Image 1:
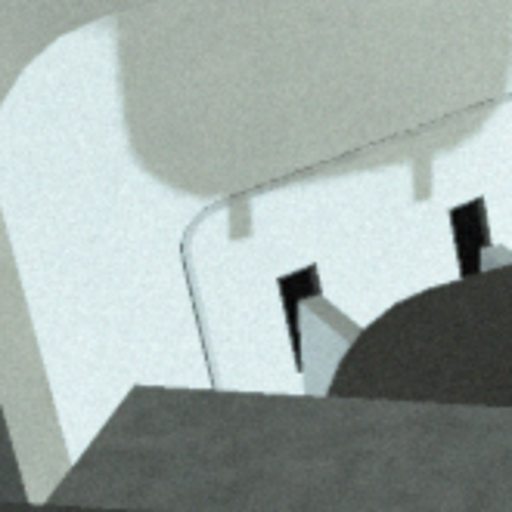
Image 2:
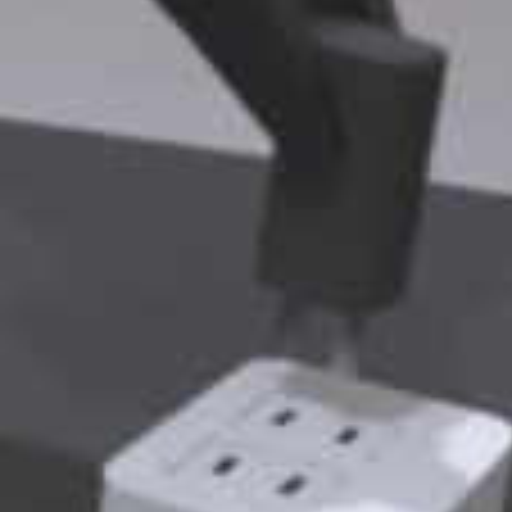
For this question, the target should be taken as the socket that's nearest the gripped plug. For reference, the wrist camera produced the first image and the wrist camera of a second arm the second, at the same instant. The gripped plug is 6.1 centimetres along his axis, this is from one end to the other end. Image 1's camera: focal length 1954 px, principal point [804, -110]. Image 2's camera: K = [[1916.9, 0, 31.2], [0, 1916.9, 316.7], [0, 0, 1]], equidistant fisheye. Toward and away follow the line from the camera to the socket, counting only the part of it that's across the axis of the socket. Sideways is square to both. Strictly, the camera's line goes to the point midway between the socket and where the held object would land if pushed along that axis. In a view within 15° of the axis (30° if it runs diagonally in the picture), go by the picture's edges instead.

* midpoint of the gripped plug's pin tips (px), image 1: [402, 314]
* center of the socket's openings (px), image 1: [392, 282]
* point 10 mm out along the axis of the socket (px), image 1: [456, 341]
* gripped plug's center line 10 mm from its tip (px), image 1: [479, 374]
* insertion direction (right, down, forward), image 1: [-0.58, -0.23, 0.78]
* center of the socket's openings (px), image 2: [316, 426]
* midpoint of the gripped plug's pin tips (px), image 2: [314, 366]
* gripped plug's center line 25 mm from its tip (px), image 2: [337, 237]
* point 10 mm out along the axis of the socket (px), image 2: [322, 376]
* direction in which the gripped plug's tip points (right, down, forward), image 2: [-0.11, 0.92, 0.37]
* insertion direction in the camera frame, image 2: [-0.06, 0.93, 0.37]
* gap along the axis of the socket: 9.8 mm
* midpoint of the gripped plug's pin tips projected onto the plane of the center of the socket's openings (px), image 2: [307, 415]
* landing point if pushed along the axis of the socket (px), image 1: [341, 256]
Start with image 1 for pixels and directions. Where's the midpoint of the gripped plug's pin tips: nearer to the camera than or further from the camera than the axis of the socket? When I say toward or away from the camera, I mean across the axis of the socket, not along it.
nearer
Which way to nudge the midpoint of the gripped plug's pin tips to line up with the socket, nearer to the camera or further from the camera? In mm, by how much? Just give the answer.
further, 4.6 mm
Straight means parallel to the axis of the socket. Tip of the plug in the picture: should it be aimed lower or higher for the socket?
higher
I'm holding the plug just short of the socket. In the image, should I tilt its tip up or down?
Up
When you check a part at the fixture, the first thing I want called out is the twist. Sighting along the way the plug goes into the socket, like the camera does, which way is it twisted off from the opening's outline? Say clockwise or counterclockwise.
clockwise
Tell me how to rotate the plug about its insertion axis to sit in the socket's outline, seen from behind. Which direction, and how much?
Counterclockwise, 9 degrees
